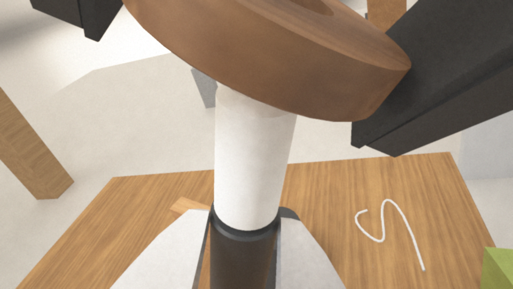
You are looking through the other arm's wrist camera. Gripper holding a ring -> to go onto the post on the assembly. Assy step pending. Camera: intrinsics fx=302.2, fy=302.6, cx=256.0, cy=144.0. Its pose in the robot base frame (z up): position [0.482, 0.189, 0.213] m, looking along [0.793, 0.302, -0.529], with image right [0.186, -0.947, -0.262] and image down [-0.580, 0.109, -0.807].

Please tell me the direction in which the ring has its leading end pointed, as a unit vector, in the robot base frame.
[-0.04, 0.64, -0.77]

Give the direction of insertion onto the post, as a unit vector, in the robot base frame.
[0.00, 0.36, -0.93]

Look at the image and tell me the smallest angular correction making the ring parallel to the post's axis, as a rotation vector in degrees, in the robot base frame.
[-19, -2, -1]

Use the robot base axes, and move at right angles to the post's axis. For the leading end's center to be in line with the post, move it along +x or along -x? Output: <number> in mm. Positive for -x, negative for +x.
-3.0

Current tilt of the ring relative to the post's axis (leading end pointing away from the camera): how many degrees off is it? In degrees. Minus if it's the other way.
0

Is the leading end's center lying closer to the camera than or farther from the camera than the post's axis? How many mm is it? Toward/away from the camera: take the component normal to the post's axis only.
Closer, 3.0 mm

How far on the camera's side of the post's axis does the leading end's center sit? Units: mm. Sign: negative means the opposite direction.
+3.0
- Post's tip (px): (259, 84)
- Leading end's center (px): (260, 36)
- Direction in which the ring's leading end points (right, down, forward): [-0.42, 0.71, 0.57]
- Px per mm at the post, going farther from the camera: 2.6
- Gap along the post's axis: 8.9 mm
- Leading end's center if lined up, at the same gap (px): (265, 30)
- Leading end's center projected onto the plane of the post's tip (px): (255, 92)
